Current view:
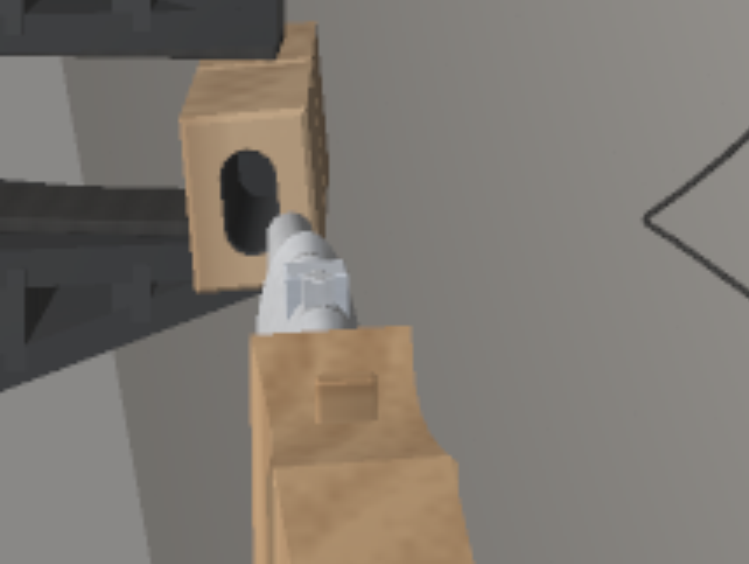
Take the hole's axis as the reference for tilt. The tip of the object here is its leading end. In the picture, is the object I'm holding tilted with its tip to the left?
Yes
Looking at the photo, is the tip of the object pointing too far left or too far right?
It's pointing too far left.
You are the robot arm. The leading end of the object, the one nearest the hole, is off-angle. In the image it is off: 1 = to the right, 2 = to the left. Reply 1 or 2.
2
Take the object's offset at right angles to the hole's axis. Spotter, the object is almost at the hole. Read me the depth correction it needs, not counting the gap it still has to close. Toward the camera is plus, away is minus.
-1 mm
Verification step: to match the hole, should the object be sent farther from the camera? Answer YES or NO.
YES
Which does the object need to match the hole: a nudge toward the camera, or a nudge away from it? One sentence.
It needs a nudge away from the camera.
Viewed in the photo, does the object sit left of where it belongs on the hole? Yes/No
No
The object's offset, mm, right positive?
3 mm
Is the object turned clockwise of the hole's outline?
Yes.
